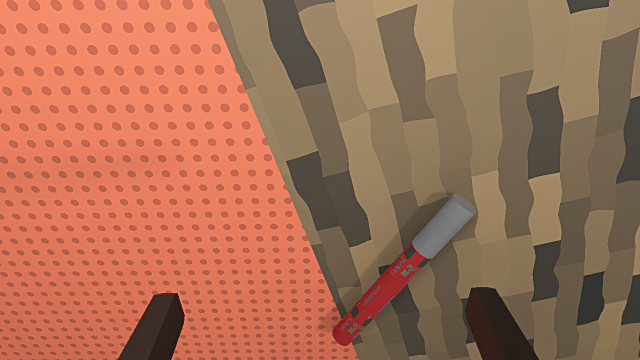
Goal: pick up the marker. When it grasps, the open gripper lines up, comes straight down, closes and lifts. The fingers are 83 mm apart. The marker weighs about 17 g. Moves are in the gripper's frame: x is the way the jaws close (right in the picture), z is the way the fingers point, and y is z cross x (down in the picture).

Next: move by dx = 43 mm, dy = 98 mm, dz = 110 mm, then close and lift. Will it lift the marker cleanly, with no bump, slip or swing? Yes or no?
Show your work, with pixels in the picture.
Open fingertips: [326, 269] and [449, 267]
Their height above the table: 4 mm
Way in: clear.
The fingers overlap it by 12 mm from their tips.
Width at the pads: 23 mm
Once gripped, the pads press on it head-on.
Weight: about 17 g
Center of mass: [395, 277], 5 mm horizontally from the middle of where it's gripped
The pads can hold that.
Answer: Yes
